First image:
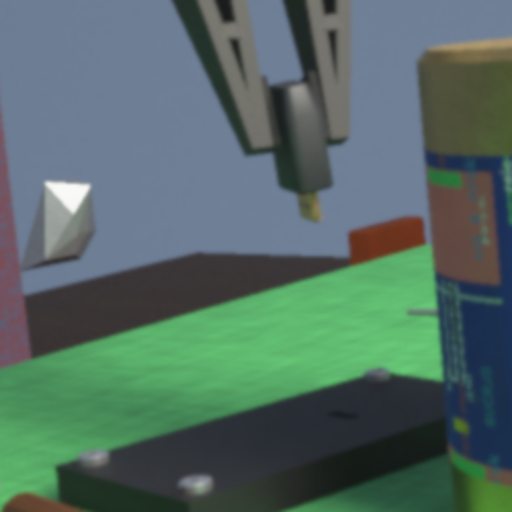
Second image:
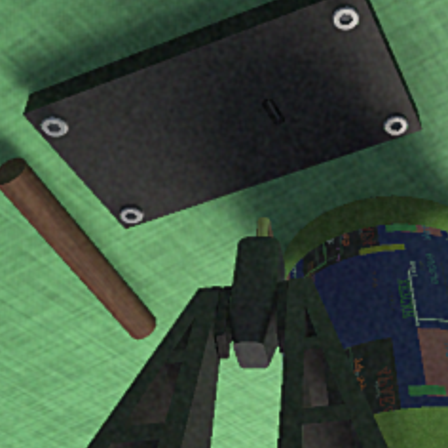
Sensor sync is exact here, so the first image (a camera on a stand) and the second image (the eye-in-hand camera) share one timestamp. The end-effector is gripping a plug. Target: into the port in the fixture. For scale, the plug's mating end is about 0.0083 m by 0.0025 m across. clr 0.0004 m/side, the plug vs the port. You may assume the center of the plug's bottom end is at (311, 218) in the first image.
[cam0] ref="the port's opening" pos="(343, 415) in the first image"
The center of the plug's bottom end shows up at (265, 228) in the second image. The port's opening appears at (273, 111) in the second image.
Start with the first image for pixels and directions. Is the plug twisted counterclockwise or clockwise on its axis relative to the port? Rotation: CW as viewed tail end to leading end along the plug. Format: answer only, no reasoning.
clockwise

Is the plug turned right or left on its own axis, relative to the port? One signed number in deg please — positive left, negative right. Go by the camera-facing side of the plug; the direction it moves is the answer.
17.7

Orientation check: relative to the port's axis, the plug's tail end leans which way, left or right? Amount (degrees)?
left, 4.1°

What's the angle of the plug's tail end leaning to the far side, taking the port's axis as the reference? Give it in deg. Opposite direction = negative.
-5.4

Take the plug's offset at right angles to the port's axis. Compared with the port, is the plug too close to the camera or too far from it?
Too far

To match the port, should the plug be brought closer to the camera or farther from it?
Closer

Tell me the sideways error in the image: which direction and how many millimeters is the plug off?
Left, 3 mm

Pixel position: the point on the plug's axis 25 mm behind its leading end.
(292, 104)

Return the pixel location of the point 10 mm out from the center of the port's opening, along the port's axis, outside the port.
(339, 370)

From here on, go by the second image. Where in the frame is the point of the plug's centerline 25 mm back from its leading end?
(253, 335)

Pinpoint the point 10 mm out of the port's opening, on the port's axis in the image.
(273, 138)

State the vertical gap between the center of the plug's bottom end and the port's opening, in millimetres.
43 mm

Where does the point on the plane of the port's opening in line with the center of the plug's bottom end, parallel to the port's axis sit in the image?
(265, 98)

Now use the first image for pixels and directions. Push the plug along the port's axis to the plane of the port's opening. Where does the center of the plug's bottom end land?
(329, 412)
